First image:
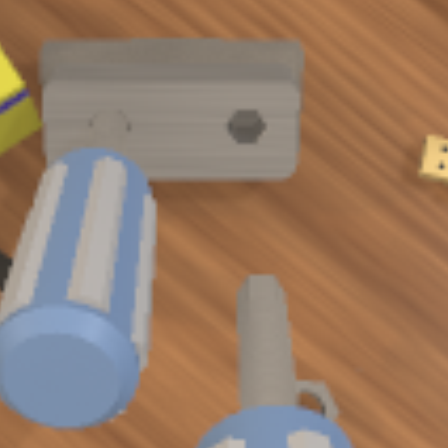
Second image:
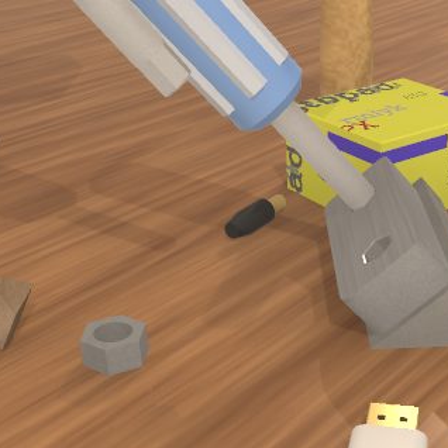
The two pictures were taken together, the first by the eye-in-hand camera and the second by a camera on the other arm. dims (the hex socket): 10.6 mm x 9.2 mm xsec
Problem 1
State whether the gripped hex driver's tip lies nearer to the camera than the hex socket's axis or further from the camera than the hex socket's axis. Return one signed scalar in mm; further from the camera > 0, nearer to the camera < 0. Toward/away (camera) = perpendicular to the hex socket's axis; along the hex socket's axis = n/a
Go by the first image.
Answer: +8
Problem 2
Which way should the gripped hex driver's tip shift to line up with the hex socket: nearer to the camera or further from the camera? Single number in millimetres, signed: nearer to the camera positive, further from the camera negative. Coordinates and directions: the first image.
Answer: +8
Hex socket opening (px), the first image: (246, 127)
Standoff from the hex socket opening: 69 mm
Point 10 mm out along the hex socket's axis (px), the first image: (248, 142)
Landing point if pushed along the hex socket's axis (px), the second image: (355, 263)
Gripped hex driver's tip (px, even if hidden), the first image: (260, 290)
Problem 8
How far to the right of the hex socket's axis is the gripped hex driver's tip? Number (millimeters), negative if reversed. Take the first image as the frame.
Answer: -2
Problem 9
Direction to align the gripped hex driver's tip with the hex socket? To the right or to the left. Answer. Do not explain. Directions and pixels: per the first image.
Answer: Right
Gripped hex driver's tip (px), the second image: (179, 85)
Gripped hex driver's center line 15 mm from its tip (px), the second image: (135, 37)
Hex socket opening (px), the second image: (376, 248)
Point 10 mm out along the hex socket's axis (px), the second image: (354, 224)
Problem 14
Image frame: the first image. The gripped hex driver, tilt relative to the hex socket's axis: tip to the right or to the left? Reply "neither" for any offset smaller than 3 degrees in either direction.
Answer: neither
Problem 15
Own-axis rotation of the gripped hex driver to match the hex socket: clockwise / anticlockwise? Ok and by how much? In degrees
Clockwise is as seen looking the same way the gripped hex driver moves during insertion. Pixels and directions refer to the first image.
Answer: Clockwise, 1 degree
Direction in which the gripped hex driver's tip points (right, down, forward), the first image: [-0.01, -0.42, 0.91]
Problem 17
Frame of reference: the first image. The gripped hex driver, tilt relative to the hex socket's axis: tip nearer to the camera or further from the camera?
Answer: Further
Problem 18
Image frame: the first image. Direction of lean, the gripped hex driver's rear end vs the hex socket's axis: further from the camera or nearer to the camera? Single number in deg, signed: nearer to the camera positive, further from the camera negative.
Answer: +2
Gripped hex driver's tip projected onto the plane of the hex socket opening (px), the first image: (243, 154)
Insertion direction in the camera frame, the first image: [-0.04, -0.45, 0.89]
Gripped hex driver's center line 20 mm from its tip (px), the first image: (264, 345)
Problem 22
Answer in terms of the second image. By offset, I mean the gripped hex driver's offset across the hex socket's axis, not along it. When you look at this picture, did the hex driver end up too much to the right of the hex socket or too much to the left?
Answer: left
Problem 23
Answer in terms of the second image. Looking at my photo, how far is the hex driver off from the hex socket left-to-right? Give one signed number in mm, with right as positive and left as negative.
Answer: -7 mm
